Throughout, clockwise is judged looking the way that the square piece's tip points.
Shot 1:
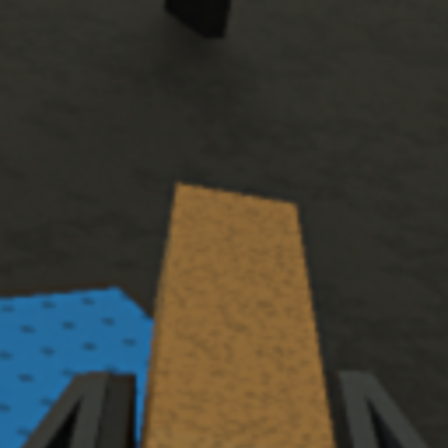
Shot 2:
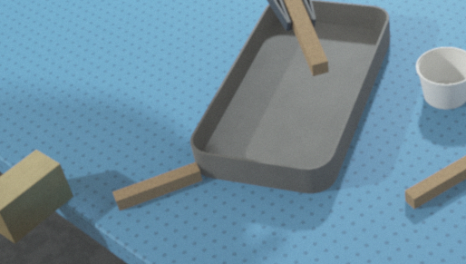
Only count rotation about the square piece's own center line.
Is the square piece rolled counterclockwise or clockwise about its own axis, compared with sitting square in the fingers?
clockwise
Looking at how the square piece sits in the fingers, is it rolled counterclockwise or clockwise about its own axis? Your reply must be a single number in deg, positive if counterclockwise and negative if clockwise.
-10
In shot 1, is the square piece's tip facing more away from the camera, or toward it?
away
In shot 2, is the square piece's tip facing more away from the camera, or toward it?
toward
